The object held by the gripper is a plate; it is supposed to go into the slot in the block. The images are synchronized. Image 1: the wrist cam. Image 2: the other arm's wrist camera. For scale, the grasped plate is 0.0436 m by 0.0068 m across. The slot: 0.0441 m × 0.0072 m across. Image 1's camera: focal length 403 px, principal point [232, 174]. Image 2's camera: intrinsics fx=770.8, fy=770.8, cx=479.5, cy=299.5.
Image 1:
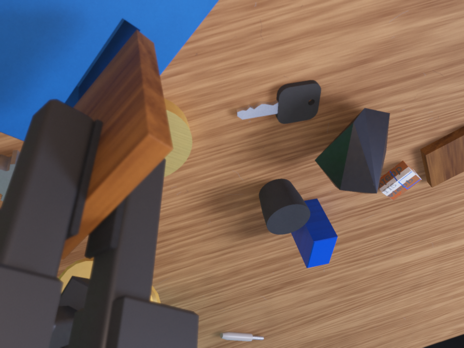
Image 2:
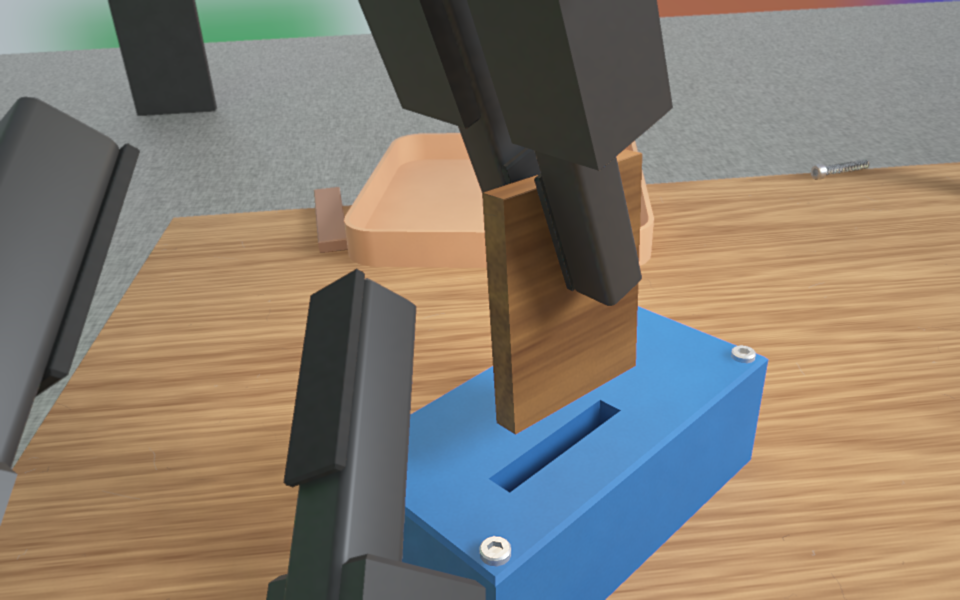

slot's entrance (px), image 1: [98, 71]
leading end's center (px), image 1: [105, 84]
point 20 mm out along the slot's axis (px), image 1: [99, 102]
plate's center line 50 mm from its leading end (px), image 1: [102, 180]
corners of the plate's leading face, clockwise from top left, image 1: [136, 29], [153, 42], [78, 132], [60, 122]
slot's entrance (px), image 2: [558, 442]
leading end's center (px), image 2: [569, 393]
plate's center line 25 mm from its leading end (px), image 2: [568, 305]
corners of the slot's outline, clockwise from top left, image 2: [488, 478], [600, 399], [621, 410], [509, 493]
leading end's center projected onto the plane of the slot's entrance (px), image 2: [568, 436]
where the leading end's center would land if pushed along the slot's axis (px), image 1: [104, 64]
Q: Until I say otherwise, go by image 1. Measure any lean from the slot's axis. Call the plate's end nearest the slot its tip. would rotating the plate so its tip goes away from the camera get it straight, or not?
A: no
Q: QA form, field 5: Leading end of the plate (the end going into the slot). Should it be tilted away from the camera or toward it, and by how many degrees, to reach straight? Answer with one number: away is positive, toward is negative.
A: -3°
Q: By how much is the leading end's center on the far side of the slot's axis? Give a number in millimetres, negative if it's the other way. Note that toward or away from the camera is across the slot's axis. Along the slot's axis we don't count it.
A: -3.1
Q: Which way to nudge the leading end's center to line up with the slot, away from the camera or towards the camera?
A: away
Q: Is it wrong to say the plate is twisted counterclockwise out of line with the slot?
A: Yes
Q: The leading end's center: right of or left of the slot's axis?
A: right
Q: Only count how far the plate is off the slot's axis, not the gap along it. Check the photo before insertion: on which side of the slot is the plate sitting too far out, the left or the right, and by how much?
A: The right, 2.2 mm
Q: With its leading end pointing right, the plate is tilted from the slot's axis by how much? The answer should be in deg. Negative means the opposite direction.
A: 2
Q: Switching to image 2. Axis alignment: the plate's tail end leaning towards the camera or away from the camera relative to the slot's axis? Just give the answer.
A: away
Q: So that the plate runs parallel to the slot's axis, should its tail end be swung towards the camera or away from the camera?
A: towards
